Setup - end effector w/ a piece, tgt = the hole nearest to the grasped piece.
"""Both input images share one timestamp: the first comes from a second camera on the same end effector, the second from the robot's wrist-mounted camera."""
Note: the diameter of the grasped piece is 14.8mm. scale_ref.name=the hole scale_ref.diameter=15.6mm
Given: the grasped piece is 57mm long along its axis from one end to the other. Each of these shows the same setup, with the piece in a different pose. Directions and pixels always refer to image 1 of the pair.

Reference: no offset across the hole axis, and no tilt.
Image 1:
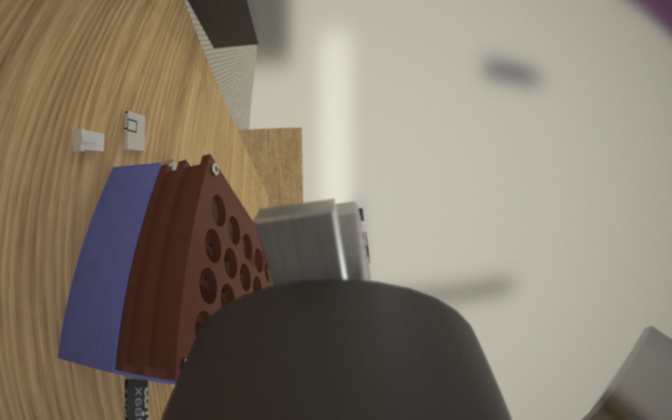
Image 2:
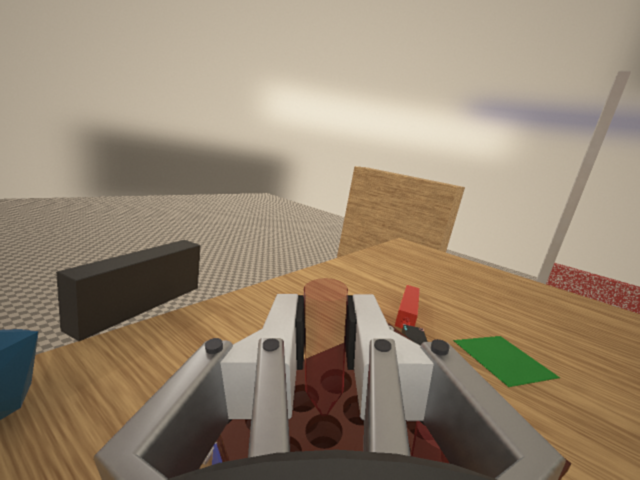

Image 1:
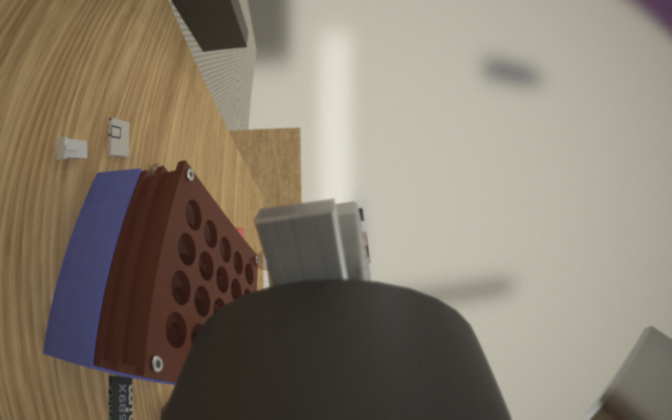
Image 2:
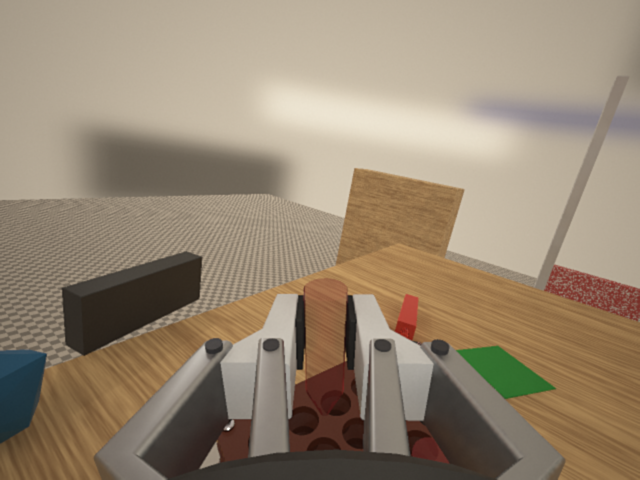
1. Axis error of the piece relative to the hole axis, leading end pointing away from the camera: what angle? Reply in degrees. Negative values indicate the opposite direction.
0

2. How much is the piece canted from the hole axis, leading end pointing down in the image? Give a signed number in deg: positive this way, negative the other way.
0

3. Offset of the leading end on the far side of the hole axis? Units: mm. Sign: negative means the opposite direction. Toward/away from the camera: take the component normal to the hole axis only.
0

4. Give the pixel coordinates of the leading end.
x=250, y=261

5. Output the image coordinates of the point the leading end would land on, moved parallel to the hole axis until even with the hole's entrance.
x=206, y=265

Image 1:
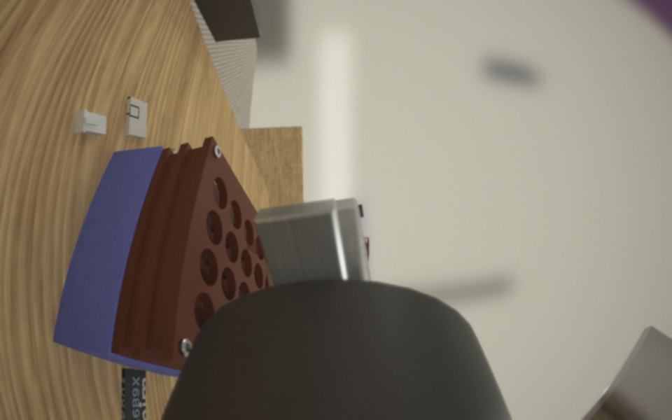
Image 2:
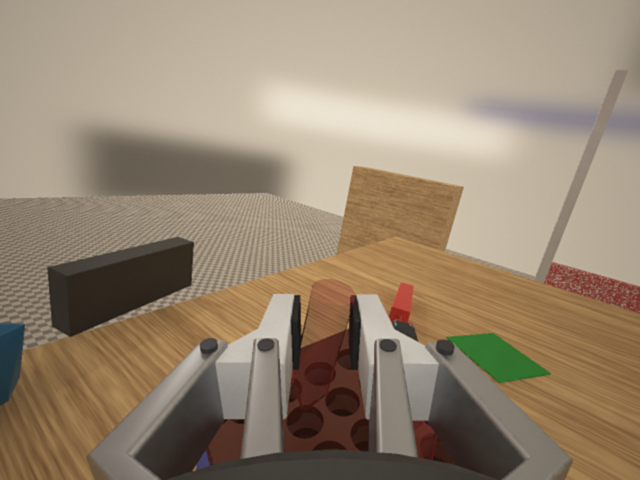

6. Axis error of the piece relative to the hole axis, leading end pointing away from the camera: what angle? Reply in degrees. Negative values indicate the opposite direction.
-3

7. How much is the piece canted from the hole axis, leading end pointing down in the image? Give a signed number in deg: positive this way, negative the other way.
-11

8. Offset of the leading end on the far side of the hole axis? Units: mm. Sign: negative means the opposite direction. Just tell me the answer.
0

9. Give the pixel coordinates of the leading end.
x=247, y=245

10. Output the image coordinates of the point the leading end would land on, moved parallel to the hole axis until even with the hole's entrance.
x=232, y=247

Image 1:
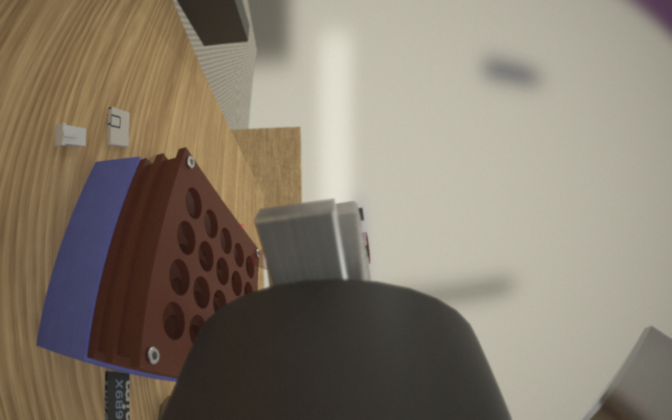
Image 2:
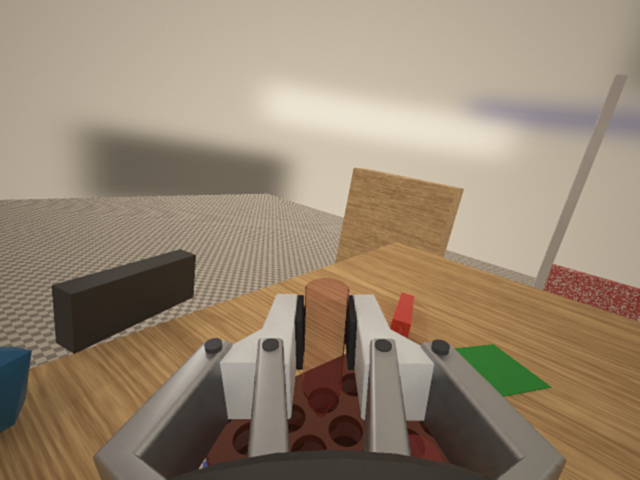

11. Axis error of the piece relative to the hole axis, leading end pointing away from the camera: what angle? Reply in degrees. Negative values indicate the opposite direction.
-2

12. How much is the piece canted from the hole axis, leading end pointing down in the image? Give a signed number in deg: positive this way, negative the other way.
-1

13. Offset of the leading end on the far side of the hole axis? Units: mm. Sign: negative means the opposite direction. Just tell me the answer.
3

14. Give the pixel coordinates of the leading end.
x=249, y=259

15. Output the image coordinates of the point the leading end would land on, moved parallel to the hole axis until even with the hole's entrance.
x=209, y=263
